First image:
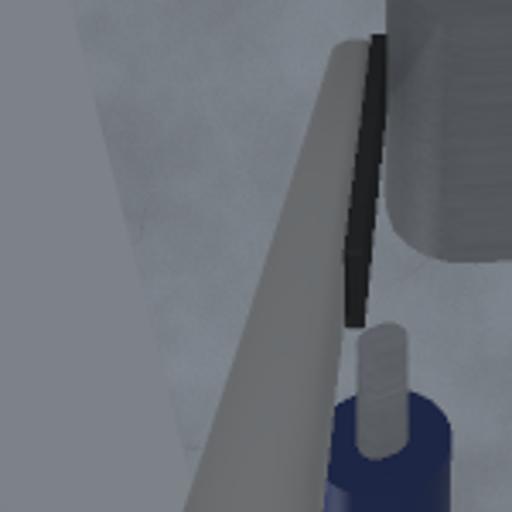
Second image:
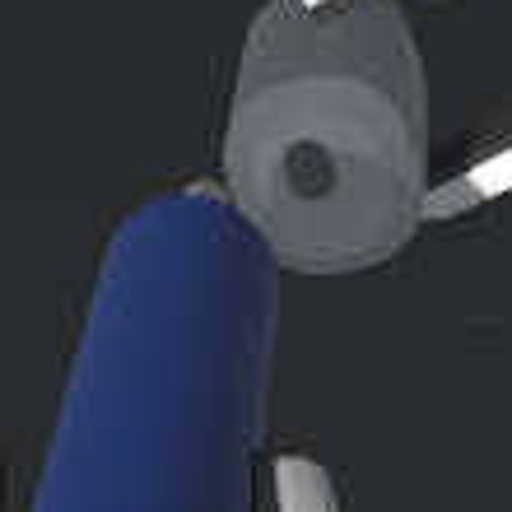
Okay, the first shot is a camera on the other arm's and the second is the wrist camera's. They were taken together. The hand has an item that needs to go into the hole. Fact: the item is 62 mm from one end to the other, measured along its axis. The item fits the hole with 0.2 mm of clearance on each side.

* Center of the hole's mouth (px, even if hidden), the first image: (465, 212)
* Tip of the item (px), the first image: (382, 339)
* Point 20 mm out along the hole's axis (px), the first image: (459, 391)
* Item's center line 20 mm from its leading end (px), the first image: (382, 499)
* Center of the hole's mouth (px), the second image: (309, 170)
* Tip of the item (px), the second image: (207, 209)
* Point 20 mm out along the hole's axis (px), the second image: (296, 282)
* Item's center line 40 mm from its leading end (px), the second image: (146, 502)
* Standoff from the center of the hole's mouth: 18 mm
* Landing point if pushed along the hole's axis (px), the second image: (226, 114)
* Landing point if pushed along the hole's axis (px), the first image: (383, 178)
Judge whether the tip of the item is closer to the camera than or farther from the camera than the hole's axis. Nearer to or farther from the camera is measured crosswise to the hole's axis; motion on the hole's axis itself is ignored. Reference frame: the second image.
Closer
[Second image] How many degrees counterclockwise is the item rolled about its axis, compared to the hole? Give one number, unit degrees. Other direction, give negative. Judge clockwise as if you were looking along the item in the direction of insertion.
-19
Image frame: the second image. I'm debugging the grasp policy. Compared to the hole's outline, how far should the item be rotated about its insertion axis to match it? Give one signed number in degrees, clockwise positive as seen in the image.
-19°
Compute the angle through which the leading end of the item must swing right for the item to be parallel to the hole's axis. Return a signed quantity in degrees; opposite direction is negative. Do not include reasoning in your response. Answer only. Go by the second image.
0
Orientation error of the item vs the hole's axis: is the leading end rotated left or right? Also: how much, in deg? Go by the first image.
0 deg
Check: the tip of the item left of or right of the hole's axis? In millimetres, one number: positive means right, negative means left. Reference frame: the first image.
-7
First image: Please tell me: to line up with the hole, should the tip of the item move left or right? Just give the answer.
Right
